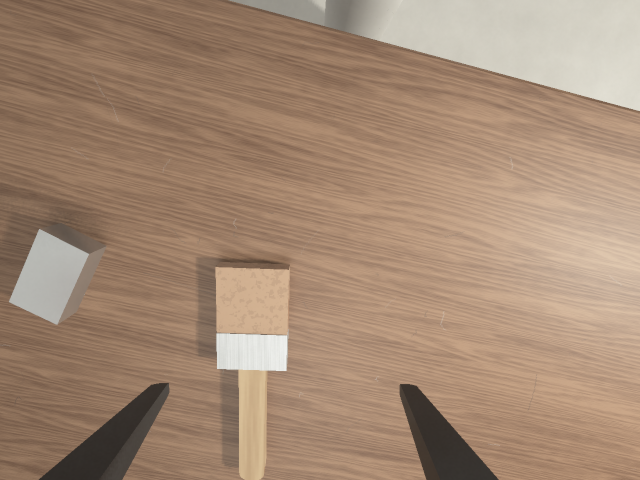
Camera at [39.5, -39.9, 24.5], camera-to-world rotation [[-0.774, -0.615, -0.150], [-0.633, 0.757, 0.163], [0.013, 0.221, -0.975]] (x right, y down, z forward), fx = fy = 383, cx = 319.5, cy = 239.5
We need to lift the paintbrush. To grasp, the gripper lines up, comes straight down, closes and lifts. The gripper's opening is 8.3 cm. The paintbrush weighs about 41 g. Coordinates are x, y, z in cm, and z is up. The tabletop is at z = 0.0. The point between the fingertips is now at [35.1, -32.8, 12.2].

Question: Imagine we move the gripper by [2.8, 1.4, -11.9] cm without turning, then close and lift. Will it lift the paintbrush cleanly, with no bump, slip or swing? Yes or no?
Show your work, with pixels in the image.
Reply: Open fingertips: [188, 270] and [315, 271]
Their height above the table: 0.4 cm
Way in: clear.
The fingers overlap it by 0.8 cm from their tips.
Width at the pads: 4.5 cm
Once gripped, the pads press on it head-on.
Weight: about 41 g
Center of mass: [253, 357], 6.1 cm horizontally from the middle of where it's gripped
The pads can hold that.
Answer: Yes
